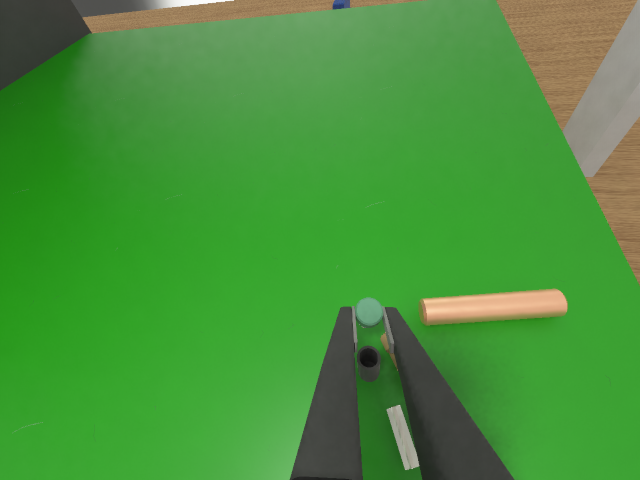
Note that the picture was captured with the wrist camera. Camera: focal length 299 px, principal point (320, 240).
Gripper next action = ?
Swing the held plug's top 4 deg to the left and 12 deg away from the viewer, pivoting on its tip. Move the held plug 2 mm to the right and 24 mm toward the viewer. Then push it straight in.
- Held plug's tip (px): (365, 320)
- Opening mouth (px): (368, 357)
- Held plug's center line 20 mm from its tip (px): (367, 315)
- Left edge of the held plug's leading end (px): (358, 320)
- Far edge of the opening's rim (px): (368, 348)
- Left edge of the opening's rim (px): (359, 357)
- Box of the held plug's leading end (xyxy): [358, 312, 373, 328]
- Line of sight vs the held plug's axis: 10 deg
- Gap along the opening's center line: 5 mm
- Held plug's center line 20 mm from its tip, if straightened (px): (365, 308)
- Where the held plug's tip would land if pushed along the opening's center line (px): (365, 322)
